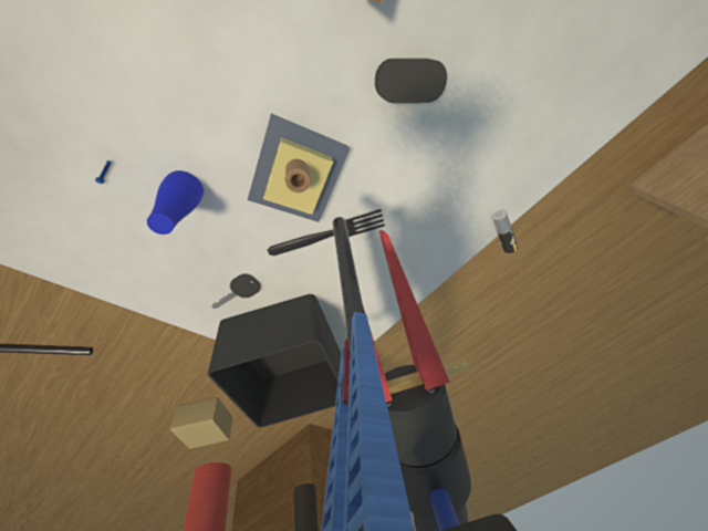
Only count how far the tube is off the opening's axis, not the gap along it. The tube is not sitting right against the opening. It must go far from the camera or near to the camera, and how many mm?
Near to the camera, by 17.6 mm.
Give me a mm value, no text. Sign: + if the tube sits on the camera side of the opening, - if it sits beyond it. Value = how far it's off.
-17.6
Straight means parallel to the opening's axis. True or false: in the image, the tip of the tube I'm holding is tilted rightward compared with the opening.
True
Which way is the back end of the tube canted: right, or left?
It's canted left.
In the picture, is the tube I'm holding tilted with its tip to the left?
No
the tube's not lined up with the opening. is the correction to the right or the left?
to the left
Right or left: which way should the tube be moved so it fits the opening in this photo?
left
